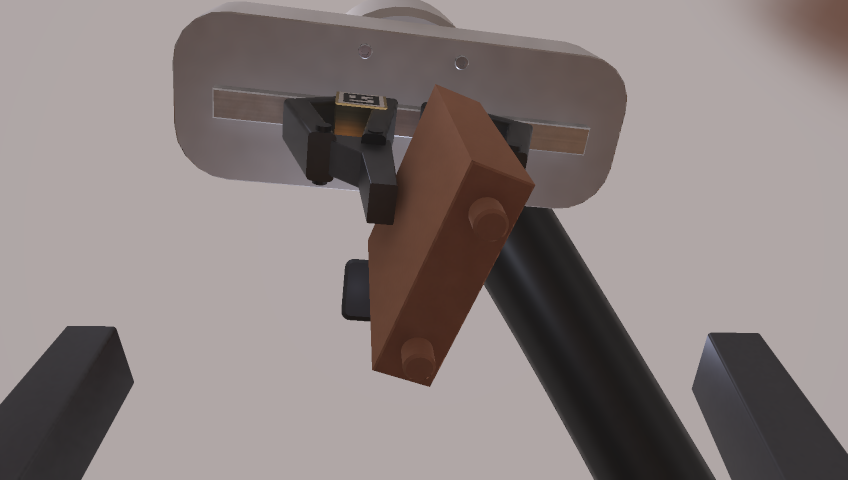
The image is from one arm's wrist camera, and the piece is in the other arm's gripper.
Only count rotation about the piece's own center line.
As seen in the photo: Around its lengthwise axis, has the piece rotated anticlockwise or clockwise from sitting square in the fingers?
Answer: Clockwise
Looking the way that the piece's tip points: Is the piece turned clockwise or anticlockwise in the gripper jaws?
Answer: Anticlockwise
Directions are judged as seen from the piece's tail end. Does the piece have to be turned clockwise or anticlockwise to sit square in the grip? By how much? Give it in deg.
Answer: Clockwise, 16°
